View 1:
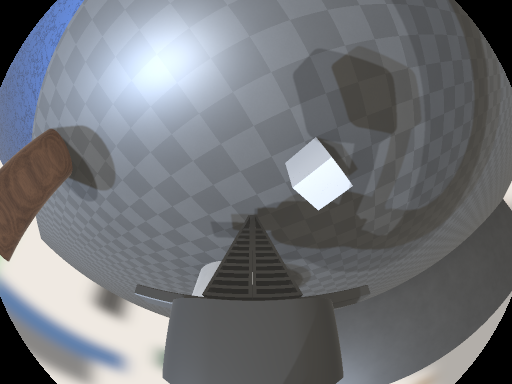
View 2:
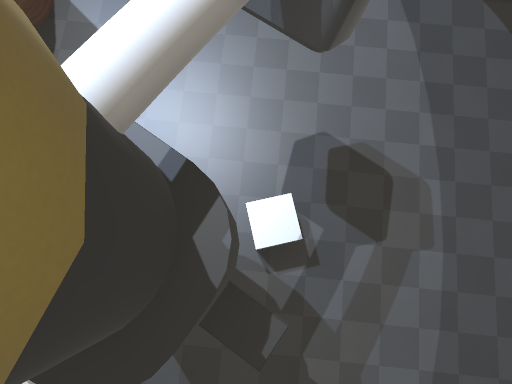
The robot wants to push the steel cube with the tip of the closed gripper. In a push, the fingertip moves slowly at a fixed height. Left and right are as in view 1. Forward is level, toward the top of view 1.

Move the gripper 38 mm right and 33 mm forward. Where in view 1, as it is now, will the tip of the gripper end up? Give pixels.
(317, 178)

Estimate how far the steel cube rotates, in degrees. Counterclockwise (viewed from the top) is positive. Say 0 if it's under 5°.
42
